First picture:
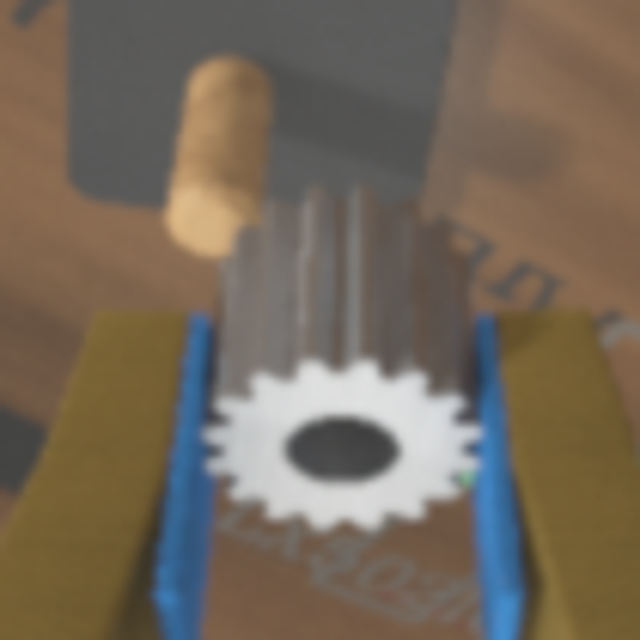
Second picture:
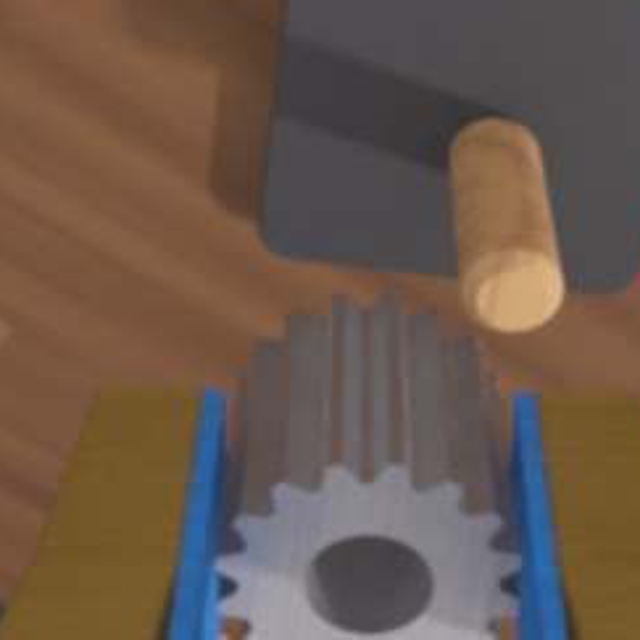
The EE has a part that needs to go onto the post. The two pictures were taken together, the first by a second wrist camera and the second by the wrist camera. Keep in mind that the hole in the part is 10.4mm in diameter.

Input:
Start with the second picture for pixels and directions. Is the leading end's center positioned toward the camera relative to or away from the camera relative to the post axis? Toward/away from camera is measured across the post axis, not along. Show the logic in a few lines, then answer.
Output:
The second picture: leading end at (368, 400), post at (513, 300)
The first picture: leading end at (345, 275), post at (213, 230)
Let g be the gap along the axis, d the offset away from the second picture's camera, and s the offset to the right in the second picture
s ≈ -14.4 mm
In the second picture it looks 7.5 mm out along the axis: 0.63 g + 0.78 d + 0.06 s = 7.5
In the first picture it looks 3.0 mm out along the axis: 0.66 g - 0.73 d + 0.17 s = 3.0
Solving: g = 10.6 mm, d = 2.1 mm
=> away
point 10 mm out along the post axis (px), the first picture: (205, 293)
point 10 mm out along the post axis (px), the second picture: (522, 369)
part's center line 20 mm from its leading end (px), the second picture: (368, 564)
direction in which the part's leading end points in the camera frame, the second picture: [0.01, -0.38, 0.93]
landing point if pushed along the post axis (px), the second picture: (368, 325)
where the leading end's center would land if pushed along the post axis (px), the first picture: (346, 207)
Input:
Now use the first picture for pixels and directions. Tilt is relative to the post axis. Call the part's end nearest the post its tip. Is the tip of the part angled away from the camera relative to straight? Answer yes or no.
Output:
no
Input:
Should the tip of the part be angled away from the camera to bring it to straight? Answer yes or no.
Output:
yes
